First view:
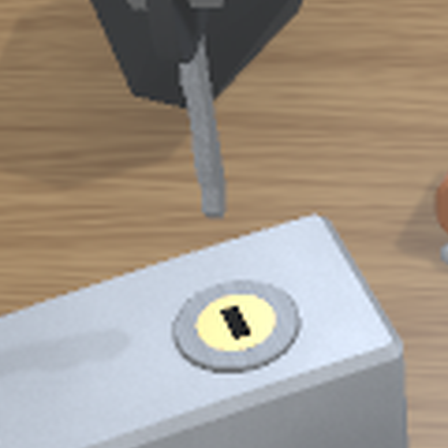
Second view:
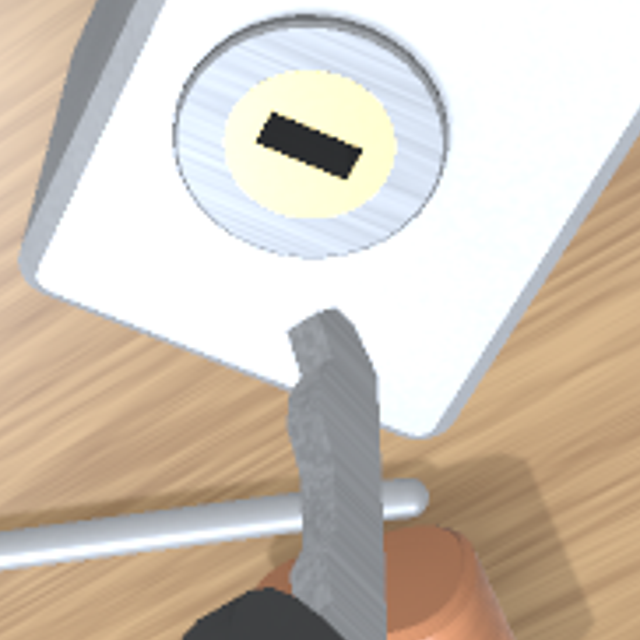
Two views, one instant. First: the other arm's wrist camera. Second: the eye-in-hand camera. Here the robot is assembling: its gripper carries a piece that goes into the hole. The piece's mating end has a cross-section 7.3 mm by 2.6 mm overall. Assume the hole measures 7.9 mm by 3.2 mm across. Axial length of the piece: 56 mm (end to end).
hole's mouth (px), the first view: (235, 322)
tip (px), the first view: (216, 213)
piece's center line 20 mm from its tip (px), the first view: (199, 113)
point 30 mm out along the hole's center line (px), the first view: (215, 187)
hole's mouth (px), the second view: (309, 145)
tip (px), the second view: (330, 326)
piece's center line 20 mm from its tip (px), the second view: (332, 514)
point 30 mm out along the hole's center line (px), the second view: (290, 375)
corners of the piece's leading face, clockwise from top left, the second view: (306, 325), (336, 306), (355, 327), (325, 345)
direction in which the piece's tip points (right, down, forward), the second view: [0.04, -0.59, 0.81]
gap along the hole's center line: 22 mm
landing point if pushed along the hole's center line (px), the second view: (340, 161)
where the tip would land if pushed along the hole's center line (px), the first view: (231, 311)
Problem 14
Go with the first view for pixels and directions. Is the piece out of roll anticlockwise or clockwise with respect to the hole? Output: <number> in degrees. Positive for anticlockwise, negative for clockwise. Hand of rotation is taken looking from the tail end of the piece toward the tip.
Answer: -28
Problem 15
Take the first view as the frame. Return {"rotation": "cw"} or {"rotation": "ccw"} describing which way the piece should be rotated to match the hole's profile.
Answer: {"rotation": "ccw"}
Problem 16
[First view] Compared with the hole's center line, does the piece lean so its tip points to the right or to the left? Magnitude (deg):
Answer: 1° right
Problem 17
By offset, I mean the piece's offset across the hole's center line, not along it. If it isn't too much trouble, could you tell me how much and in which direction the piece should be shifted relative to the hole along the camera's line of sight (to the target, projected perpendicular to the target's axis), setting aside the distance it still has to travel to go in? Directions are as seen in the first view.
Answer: 3 mm toward the camera
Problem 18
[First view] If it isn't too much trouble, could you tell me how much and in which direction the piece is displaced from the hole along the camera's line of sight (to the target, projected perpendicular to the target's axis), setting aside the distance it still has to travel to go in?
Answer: 3 mm away from the camera
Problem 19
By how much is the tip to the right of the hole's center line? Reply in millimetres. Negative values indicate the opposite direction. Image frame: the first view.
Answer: 0
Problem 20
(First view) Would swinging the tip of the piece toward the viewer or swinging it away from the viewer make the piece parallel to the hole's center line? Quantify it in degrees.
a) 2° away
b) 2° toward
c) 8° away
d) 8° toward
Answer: a
